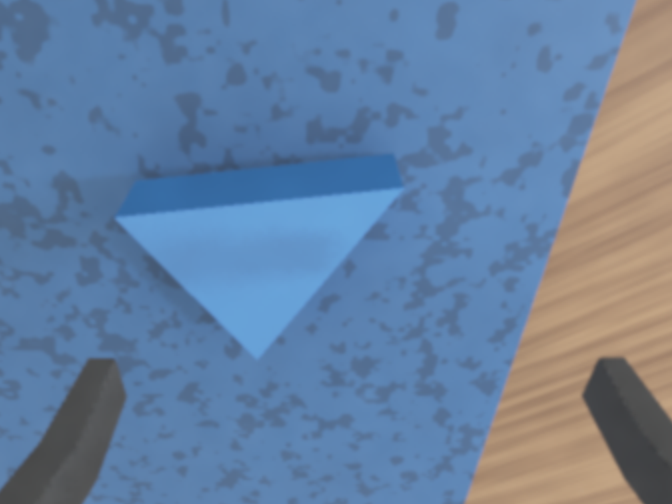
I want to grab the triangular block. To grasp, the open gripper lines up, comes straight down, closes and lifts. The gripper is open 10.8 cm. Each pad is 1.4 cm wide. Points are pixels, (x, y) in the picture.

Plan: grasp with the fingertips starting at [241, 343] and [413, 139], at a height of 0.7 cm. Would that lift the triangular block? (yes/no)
yes
